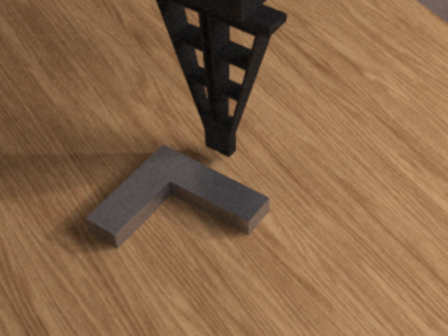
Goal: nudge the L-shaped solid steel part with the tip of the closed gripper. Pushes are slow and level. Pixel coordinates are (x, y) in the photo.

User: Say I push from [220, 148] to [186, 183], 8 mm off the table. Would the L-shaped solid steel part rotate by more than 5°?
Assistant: No.
